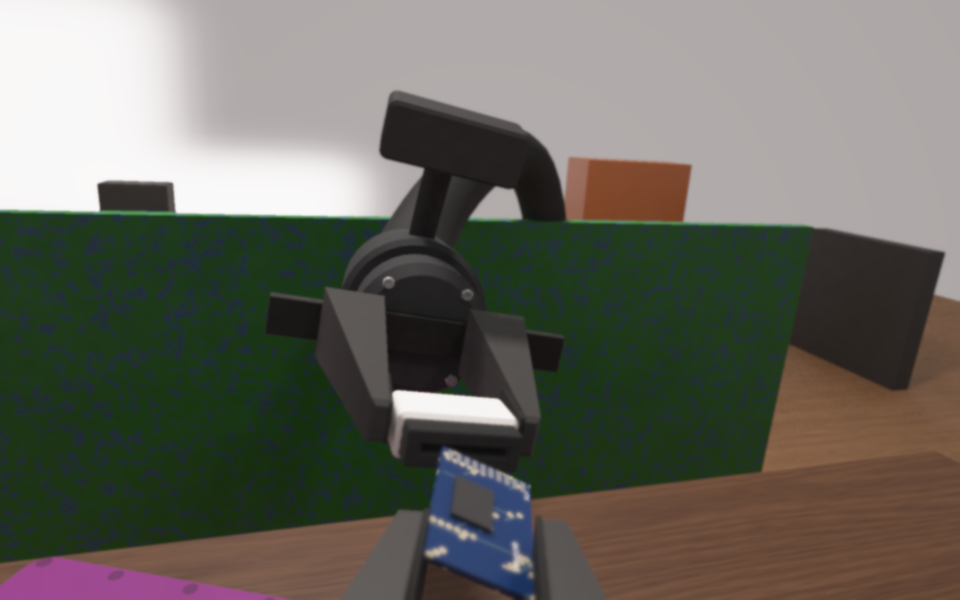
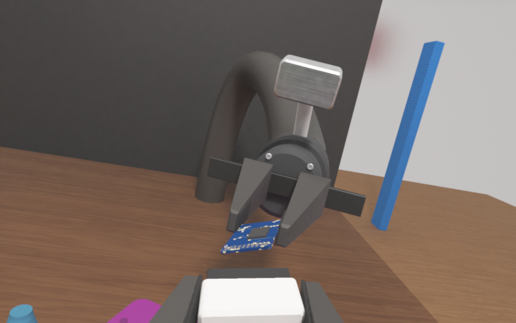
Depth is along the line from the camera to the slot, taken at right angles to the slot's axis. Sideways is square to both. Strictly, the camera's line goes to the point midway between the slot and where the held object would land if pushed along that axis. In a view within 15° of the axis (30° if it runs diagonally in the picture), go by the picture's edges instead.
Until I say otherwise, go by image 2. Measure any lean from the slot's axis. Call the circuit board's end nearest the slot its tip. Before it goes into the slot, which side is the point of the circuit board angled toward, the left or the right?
It's angled toward the left.

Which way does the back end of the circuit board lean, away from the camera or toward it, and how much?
Away from the camera, 11.1 degrees.

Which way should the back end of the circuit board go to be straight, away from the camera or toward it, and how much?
Toward the camera, 11.1 degrees.

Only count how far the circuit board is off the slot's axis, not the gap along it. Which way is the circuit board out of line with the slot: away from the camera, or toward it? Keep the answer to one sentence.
It is out of line toward the camera.
